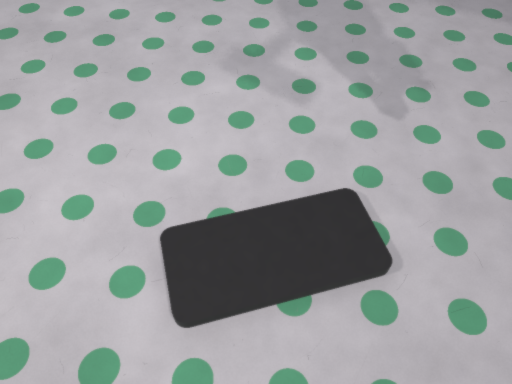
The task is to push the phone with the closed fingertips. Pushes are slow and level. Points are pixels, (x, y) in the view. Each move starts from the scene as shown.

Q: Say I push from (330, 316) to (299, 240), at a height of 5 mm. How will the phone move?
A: It slides, and turns counterclockwise by about 30° (seen from above).

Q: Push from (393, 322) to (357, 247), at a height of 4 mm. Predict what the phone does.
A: It slides, and turns counterclockwise by about 20° (seen from above).

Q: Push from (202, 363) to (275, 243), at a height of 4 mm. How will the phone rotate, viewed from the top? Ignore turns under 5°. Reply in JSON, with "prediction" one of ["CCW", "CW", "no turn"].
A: {"prediction": "CW"}
